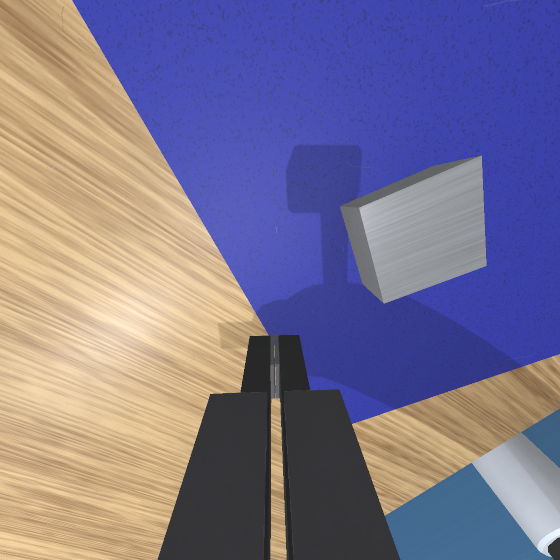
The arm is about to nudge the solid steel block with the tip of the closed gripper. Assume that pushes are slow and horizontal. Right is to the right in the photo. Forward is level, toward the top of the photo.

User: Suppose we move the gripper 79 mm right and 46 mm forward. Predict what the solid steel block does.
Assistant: It slides, and turns counterclockwise by about 45° (seen from above).
